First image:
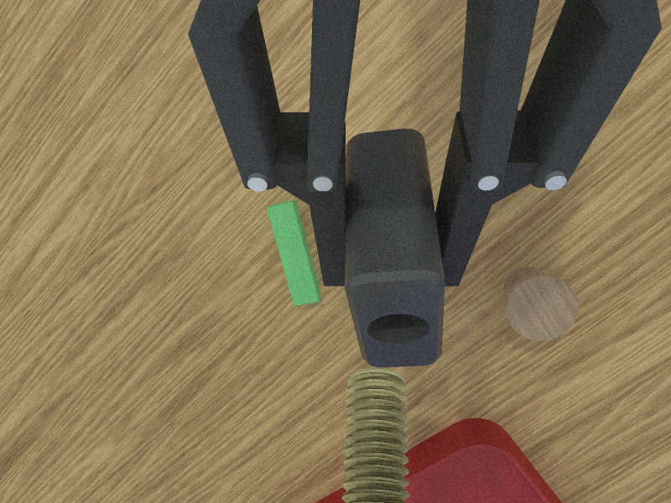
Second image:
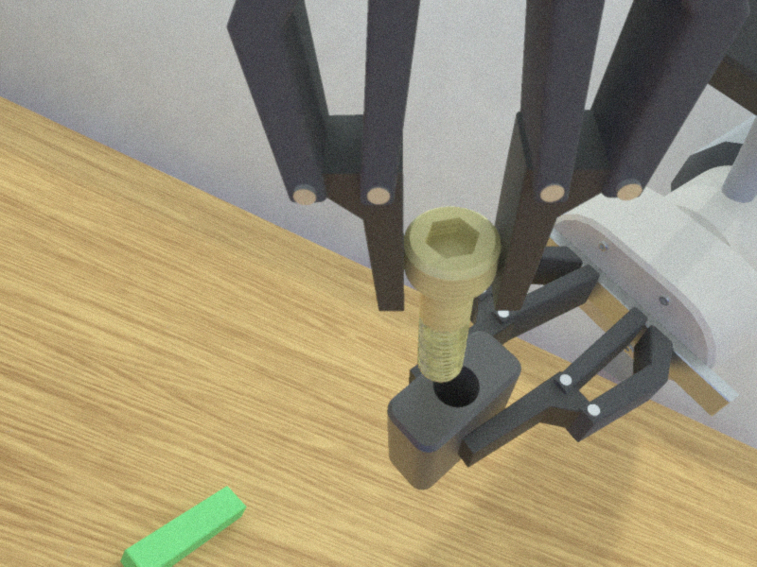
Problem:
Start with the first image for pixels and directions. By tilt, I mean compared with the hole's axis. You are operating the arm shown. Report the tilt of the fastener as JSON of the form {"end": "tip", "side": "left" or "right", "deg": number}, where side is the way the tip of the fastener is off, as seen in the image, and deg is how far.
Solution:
{"end": "tip", "side": "right", "deg": 2}

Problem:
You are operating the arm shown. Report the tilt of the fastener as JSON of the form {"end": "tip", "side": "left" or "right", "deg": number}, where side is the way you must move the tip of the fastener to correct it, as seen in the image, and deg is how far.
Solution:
{"end": "tip", "side": "left", "deg": 2}

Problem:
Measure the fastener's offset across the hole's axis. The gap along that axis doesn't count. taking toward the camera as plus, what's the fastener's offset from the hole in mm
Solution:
-3 mm

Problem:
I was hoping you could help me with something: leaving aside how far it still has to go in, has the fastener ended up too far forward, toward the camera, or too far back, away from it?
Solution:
back

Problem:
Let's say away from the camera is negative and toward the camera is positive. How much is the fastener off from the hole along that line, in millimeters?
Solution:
-3 mm

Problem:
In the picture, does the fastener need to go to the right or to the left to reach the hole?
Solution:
It needs to go to the right.

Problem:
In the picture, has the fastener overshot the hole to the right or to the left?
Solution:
It has overshot to the left.
